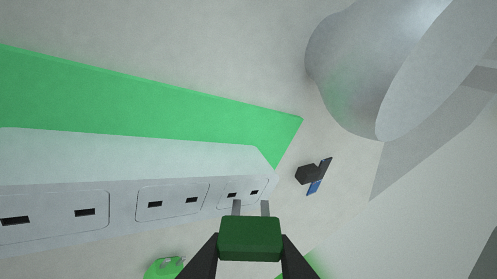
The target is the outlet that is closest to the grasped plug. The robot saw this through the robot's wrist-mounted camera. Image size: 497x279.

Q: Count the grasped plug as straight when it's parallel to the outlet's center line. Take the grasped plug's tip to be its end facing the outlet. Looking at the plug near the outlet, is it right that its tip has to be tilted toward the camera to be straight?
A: Yes

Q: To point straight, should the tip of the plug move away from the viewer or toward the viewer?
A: toward

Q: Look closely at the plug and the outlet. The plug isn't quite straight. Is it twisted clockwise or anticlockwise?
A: anticlockwise

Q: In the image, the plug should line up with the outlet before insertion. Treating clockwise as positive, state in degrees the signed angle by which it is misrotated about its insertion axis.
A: -21°

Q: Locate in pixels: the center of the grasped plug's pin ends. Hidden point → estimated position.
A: [250, 201]

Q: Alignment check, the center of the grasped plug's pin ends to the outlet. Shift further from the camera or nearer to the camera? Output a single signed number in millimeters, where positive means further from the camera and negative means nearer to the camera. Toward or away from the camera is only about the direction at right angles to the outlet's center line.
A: -2

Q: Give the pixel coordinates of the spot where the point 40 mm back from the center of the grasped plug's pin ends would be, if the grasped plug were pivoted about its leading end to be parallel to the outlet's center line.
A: [277, 252]

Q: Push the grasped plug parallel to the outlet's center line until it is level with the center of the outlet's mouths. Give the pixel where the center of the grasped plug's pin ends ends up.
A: [246, 193]

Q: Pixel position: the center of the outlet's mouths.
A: [243, 193]

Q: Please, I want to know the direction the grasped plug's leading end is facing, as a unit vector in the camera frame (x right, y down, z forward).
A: [0.02, -0.46, 0.89]

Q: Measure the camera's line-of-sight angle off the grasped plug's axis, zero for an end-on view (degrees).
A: 48°

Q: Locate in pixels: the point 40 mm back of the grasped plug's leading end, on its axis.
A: [249, 253]

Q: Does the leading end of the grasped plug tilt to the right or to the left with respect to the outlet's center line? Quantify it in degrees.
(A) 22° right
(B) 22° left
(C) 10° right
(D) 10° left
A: A

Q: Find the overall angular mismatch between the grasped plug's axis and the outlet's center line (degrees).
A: 28°
